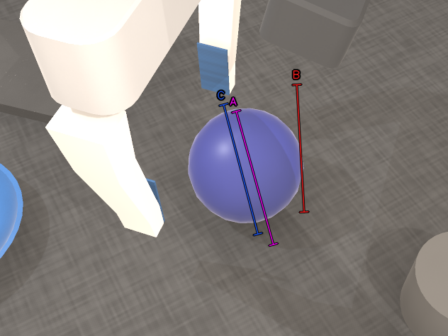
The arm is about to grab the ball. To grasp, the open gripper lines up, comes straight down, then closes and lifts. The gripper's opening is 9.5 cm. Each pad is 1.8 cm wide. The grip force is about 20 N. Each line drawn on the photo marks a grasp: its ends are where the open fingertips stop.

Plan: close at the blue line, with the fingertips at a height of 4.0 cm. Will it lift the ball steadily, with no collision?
Yes
